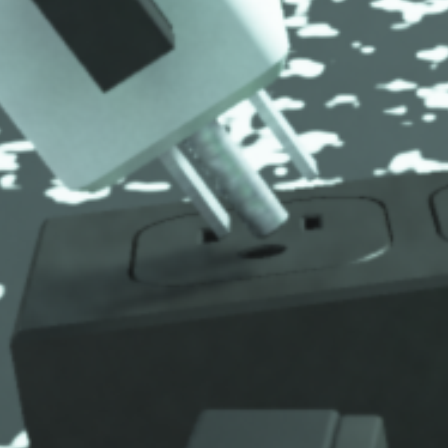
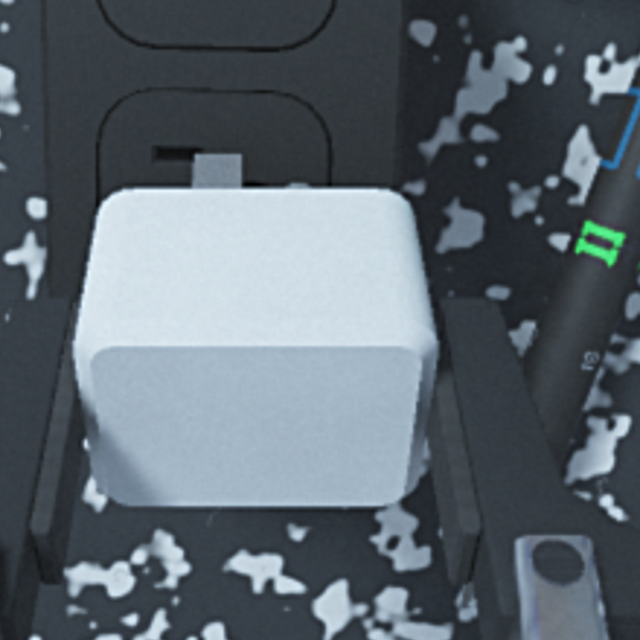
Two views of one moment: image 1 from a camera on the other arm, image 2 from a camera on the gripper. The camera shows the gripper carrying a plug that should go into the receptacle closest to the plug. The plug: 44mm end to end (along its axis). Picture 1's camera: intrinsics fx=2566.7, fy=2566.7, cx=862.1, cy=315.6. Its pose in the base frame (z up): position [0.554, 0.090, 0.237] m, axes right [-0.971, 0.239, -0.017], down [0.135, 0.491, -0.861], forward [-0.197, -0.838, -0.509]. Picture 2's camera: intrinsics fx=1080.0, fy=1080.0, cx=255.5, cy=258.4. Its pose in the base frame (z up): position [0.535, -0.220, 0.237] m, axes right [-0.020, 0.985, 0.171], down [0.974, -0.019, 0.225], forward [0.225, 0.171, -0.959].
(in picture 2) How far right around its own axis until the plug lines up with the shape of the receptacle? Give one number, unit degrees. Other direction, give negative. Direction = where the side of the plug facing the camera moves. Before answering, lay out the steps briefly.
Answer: Across its tip, its midline runs from [197, 194] to [314, 194]
Matched to the receptacle, that would run from [197, 194] to [314, 195]
So it's rolled about 1° left
Final answer: +1
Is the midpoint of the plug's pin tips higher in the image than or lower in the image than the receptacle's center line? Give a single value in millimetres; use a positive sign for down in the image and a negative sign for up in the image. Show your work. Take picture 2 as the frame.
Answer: Tip at [255, 194], receptacle at [213, 199]
Gap along the axis ≈ 4.7 mm
Pushed straight in, it lands at [257, 189]
Its miss has a component of 10.9 px up in the image
Scale that way ≈ 6.85 px/mm
Offset = 10.9 / 6.85 = 1.6 mm
Final answer: -1.6
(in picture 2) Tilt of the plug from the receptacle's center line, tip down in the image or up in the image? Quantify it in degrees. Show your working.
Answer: Tip at [255, 194]
30 mm back along its center line: [255, 344]
If it were straight, that would be at [243, 238]
The difference has a component of 112.4 px down in the image
At about 8.37 px/mm, that's 112.4 / 8.37 = 13.4 mm
Its back end leans asin(13.4 / 30) = 27° that way, so its tip points up in the image
Final answer: 27° up
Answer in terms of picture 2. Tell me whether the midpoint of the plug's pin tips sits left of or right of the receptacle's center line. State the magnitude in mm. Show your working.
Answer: Tip at [255, 194], receptacle at [213, 199]
Gap along the axis ≈ 4.7 mm
Pushed straight in, it lands at [257, 189]
Its miss has a component of 44.3 px right
Scale that way ≈ 6.92 px/mm
Offset = 44.3 / 6.92 = 6.4 mm
Final answer: 6.4 mm right
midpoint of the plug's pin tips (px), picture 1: [270, 214]
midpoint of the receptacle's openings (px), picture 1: [261, 238]
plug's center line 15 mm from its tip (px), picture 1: [197, 115]
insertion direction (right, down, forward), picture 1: [0.07, 0.95, 0.31]
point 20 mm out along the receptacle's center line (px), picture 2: [199, 226]
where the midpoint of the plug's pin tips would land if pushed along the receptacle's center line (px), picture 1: [276, 250]
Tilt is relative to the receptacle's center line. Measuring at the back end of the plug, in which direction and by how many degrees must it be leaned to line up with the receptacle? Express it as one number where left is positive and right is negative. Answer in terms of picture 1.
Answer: -27°
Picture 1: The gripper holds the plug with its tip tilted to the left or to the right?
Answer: The tip is tilted to the right.
